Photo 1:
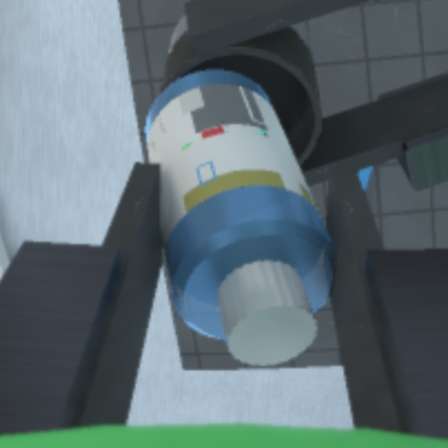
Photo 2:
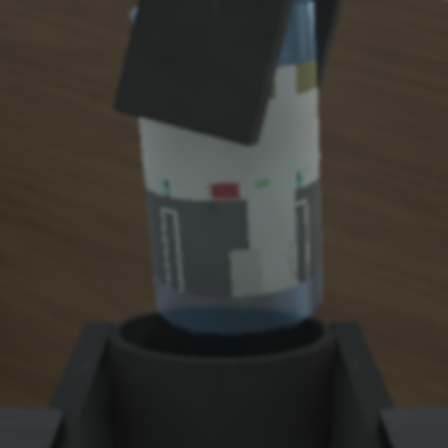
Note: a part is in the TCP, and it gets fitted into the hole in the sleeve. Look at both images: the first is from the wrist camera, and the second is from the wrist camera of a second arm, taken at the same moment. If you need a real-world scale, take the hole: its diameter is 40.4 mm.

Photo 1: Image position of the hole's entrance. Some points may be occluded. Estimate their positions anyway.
[238, 122]

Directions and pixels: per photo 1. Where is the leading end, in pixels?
[209, 123]

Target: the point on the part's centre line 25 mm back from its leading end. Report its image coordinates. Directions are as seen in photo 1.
[225, 179]

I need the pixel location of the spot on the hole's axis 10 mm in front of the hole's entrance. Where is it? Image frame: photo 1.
[238, 143]

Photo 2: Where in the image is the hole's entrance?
[221, 329]

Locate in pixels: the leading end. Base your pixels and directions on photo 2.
[240, 306]

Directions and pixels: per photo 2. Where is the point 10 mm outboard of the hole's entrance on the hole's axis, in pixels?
[221, 279]

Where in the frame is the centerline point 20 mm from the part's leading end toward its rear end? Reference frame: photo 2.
[234, 212]

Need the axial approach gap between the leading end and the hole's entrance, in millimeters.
3.2

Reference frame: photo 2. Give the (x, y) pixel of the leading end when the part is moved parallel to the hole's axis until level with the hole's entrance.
[240, 321]

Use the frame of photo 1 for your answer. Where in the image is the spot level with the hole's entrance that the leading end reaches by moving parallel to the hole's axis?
[209, 116]

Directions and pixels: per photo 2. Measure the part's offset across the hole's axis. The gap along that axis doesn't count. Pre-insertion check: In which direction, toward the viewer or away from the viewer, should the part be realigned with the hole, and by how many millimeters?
Toward the viewer, 7.0 mm

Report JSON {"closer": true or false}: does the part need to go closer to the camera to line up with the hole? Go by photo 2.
{"closer": true}

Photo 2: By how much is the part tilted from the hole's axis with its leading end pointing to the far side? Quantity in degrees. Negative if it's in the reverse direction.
+11

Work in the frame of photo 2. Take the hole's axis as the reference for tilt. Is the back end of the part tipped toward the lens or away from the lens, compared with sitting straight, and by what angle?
Toward the lens, 11°

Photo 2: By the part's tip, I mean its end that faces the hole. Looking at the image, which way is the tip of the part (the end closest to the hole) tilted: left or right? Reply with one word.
right

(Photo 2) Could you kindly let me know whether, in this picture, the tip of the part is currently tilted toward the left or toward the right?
The tip is tilted toward the right.

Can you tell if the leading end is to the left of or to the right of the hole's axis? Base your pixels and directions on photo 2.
Right

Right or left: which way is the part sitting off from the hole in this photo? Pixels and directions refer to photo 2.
right

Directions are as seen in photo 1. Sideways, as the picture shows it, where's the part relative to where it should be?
Too far left

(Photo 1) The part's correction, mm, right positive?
7.8 mm

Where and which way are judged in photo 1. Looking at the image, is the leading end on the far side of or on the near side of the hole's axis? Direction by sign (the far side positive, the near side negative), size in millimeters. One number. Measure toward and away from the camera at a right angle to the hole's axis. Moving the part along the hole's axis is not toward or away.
-1.2

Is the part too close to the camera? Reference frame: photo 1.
Yes.
